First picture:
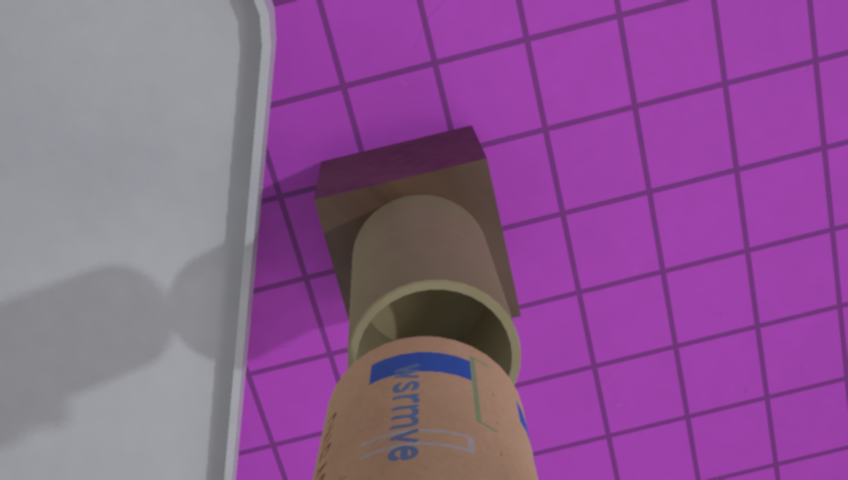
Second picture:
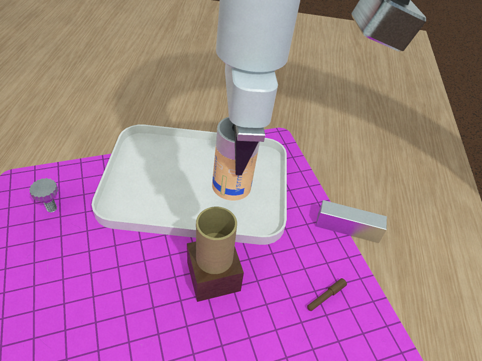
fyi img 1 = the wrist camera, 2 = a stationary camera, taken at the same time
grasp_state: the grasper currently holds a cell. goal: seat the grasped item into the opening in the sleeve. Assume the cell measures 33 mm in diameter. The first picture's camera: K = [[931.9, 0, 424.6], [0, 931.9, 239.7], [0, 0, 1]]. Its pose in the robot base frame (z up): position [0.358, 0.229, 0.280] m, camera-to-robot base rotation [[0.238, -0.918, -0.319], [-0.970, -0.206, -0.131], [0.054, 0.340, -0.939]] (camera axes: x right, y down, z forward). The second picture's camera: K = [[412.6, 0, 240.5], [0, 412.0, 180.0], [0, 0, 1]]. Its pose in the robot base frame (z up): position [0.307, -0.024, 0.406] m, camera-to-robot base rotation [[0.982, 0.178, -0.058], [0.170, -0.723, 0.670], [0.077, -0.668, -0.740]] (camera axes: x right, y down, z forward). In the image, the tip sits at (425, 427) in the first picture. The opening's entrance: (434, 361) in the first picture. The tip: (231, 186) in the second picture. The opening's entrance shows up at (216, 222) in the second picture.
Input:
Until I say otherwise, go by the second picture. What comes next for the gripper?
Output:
Tilt the cell's back end 2° left and 3° closer to the camera, pivoting on its tip. Move the cell 10.7 mm left and 5.6 mm closer to the camera. Then push it straight in.
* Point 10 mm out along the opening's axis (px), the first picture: (437, 383)
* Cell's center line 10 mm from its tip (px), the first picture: (425, 458)
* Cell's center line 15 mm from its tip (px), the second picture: (233, 173)
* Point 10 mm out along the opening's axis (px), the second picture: (217, 215)
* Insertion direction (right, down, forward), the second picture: [-0.08, 0.67, 0.74]
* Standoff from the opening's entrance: 45.0 mm
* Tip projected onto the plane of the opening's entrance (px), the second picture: (228, 218)
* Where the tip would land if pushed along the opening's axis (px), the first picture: (413, 314)
